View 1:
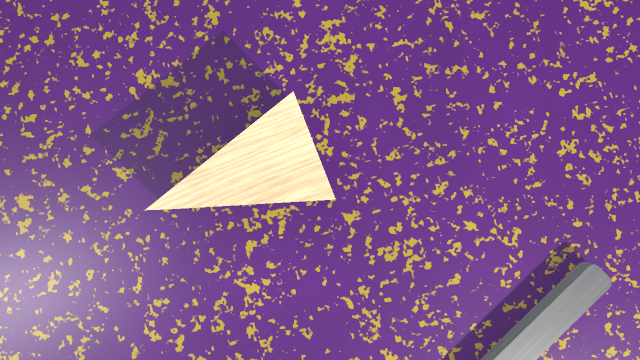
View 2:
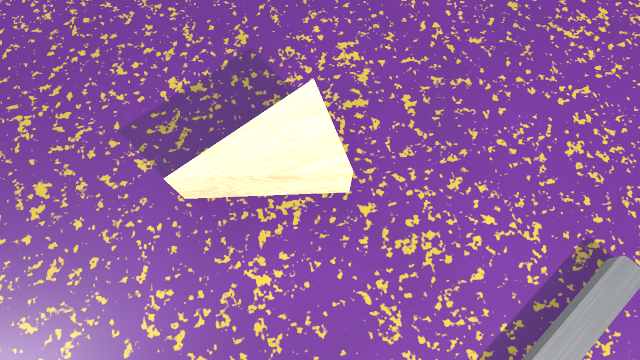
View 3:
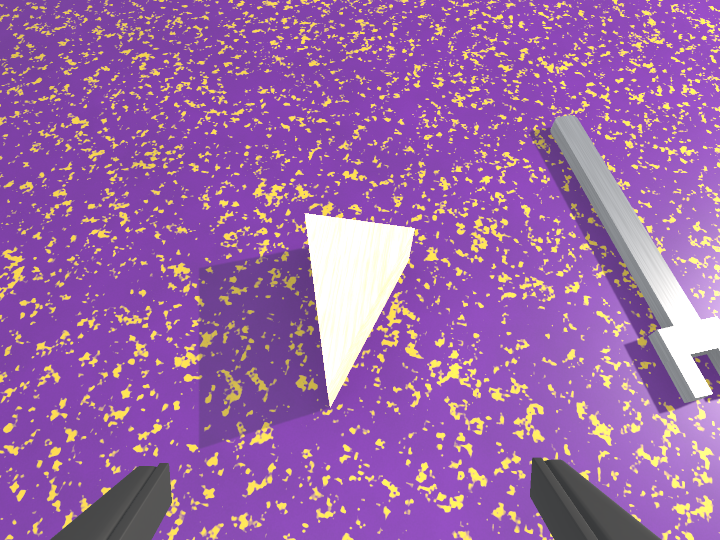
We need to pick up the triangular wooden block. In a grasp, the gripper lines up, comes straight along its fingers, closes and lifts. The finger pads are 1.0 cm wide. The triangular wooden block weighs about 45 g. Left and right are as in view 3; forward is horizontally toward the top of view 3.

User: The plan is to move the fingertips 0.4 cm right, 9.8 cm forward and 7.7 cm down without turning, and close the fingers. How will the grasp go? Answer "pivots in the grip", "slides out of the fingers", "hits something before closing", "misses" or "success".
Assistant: misses

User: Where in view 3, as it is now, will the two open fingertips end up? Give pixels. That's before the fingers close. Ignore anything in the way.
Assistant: (274, 270) and (451, 268)

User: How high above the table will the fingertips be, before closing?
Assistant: 3.8 cm

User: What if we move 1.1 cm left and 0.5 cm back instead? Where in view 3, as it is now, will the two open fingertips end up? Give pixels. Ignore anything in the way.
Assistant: (118, 504) and (486, 498)

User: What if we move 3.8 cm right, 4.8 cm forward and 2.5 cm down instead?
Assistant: (345, 327) and (597, 325)

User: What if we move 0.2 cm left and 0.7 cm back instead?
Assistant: (157, 519) and (529, 512)

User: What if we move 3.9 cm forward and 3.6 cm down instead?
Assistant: (228, 367) and (476, 364)

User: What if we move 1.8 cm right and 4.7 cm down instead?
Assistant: (279, 500) and (541, 496)

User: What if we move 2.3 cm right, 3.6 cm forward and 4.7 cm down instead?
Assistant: (301, 384) and (536, 381)

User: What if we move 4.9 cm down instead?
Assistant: (221, 501) and (481, 497)
